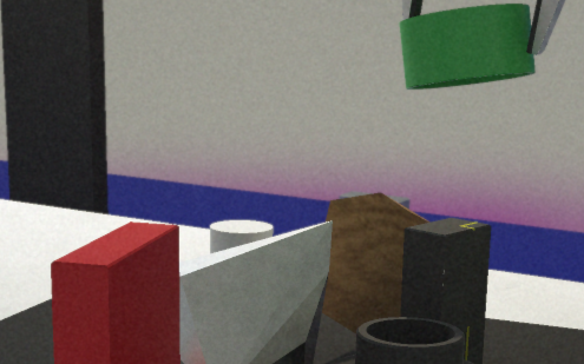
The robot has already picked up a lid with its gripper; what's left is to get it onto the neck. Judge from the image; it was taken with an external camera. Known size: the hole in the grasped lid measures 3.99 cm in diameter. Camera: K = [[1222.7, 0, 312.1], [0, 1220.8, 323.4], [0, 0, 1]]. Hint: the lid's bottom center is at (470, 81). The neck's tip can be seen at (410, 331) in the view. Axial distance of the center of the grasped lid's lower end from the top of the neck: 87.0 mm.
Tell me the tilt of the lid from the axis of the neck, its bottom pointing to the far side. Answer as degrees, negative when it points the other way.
-8
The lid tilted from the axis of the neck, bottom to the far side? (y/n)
no
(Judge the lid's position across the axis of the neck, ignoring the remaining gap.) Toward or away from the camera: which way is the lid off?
Away from the camera
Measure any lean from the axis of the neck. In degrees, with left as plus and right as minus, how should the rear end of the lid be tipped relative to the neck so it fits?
-9°
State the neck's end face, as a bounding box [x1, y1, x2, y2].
[358, 317, 462, 346]
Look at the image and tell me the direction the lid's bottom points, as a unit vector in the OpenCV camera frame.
[0.11, 0.99, 0.13]
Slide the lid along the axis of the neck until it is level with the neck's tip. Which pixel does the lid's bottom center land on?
(455, 327)
